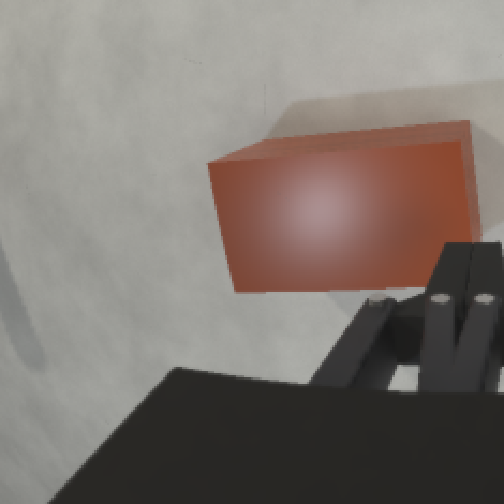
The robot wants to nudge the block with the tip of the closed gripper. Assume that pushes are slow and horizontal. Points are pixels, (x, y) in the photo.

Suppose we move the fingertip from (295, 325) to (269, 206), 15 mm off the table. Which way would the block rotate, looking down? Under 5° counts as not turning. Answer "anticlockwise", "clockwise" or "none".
clockwise
